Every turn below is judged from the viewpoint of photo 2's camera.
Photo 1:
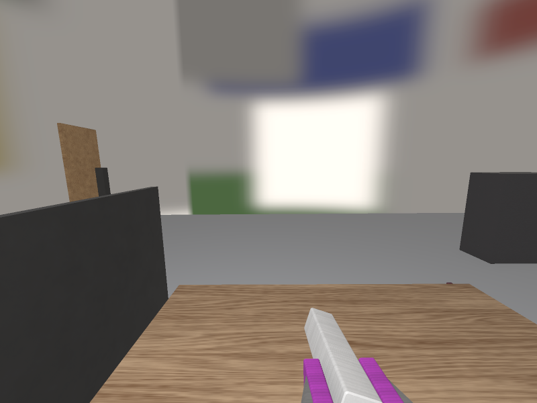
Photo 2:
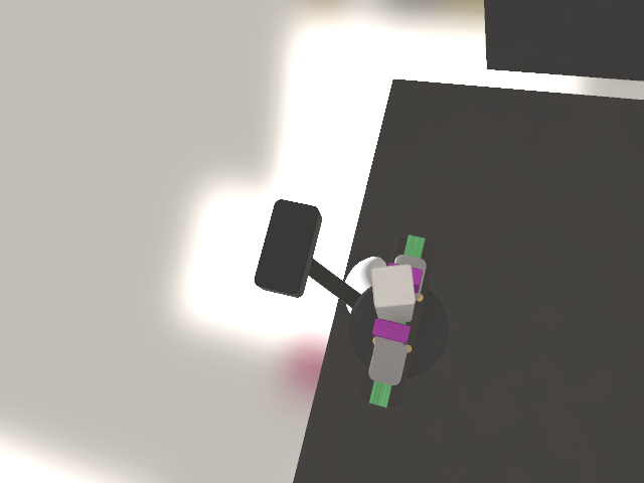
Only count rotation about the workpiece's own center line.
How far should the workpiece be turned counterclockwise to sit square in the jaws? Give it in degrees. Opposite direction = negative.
-19
